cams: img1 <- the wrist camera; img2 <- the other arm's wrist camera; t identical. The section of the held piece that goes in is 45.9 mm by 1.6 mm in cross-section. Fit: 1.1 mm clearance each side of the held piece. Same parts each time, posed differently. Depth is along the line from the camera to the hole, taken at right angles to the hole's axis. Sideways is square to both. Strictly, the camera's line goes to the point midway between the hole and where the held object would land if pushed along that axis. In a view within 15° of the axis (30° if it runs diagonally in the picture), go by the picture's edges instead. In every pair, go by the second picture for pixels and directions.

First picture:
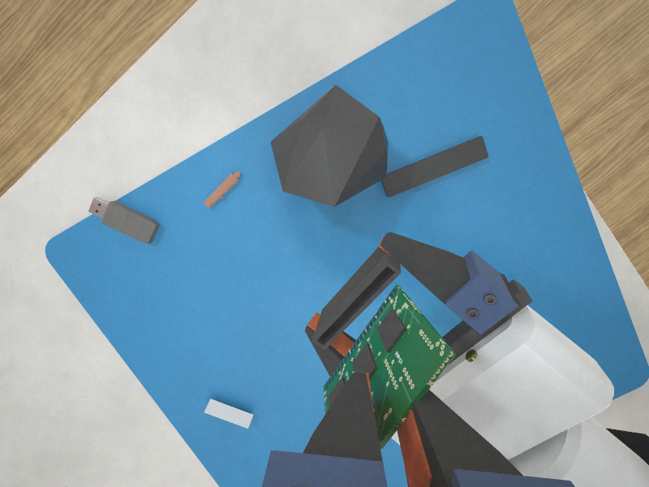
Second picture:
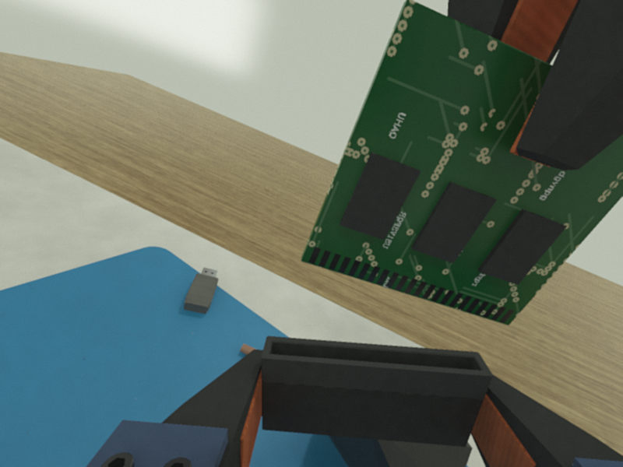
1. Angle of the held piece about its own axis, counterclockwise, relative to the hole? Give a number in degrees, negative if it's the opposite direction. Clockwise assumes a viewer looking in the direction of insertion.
3
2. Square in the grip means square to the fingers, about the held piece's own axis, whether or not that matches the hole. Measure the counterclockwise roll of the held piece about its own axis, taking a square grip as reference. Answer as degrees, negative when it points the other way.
-29
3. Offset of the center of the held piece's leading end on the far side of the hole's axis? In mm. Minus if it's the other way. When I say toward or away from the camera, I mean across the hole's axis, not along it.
-1
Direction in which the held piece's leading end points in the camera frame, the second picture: [-0.34, 0.83, 0.43]
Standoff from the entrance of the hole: 19 mm

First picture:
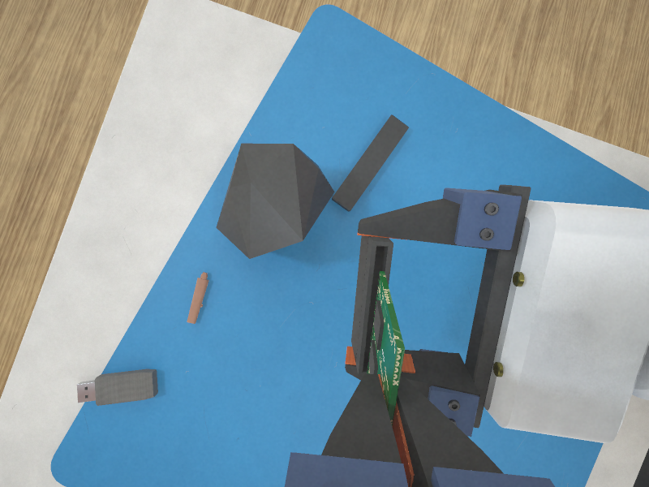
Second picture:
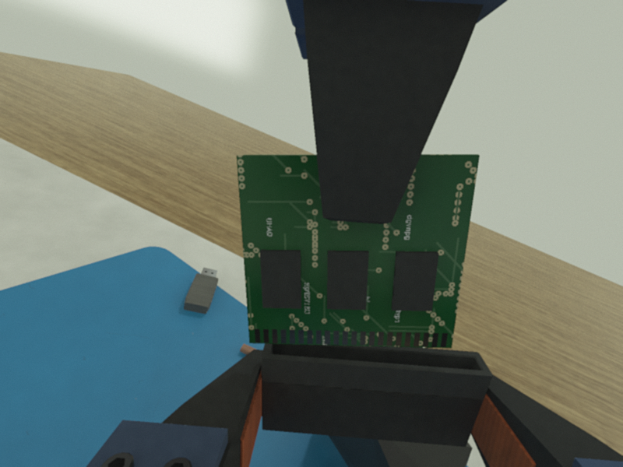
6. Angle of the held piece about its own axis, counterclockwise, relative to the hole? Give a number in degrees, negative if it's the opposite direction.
0
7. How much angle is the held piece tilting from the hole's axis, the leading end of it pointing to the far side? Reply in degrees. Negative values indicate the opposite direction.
-5
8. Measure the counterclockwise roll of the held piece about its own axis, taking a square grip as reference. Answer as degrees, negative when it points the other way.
0
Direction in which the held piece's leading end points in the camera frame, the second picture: [0.00, 0.96, 0.28]
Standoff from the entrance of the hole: 3 mm

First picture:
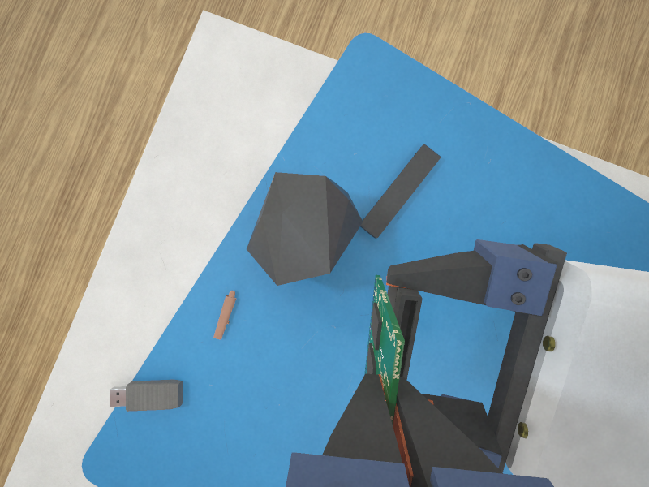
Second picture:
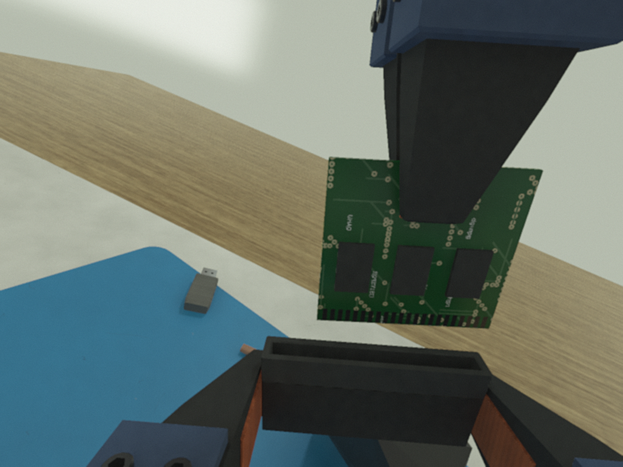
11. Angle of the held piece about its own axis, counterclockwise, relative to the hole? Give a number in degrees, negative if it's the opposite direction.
2
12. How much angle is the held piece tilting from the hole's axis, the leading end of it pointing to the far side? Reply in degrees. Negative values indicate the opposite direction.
0
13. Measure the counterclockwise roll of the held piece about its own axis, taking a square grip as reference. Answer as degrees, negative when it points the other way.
0
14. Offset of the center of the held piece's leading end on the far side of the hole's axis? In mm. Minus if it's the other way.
14
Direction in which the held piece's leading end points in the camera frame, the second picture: [-0.06, 0.92, 0.38]
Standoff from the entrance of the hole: 1 mm

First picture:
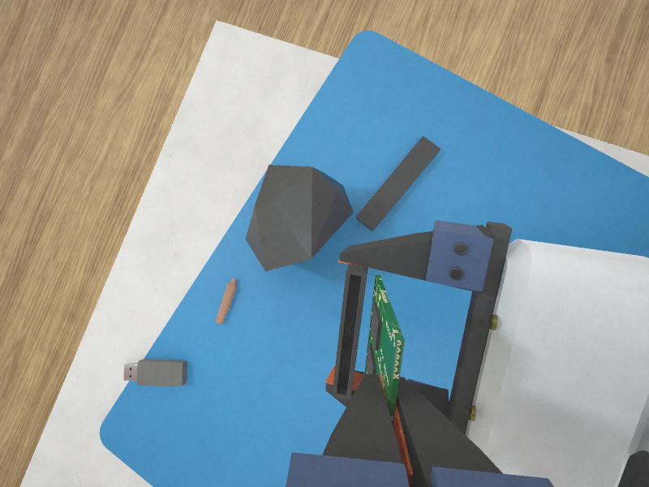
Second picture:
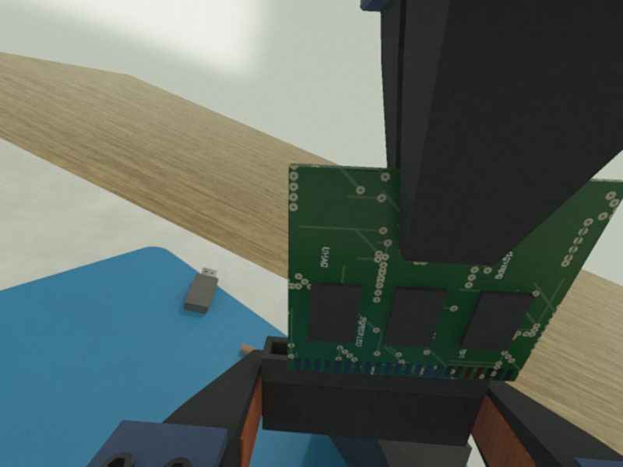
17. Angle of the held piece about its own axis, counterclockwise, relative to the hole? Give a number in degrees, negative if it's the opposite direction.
1
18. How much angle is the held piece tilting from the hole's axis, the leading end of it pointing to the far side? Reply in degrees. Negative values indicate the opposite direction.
7
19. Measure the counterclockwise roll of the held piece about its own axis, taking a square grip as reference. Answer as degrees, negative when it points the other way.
0
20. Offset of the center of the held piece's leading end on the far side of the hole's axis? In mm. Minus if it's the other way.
-6
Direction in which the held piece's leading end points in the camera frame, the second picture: [-0.04, 0.87, 0.49]
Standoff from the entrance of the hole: 3 mm

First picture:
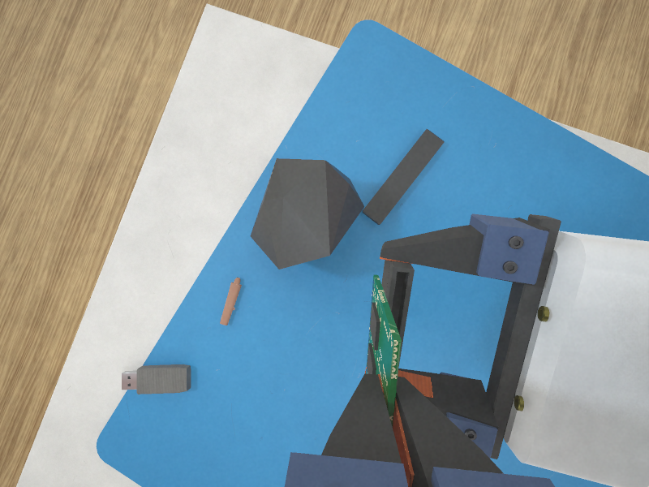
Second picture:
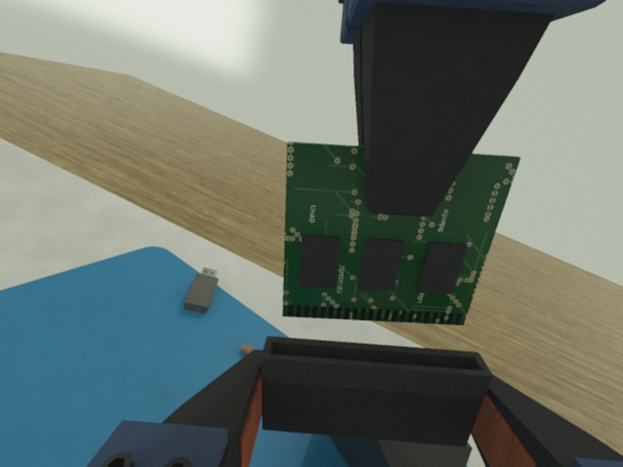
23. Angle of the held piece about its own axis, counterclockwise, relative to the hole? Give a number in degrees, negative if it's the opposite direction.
3
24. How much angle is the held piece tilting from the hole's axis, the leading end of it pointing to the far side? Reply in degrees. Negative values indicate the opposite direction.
2
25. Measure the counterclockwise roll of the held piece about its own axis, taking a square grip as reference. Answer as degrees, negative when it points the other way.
2
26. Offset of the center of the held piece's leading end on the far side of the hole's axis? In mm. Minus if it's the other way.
8
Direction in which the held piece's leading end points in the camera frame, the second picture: [-0.06, 0.91, 0.41]
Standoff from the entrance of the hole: 4 mm
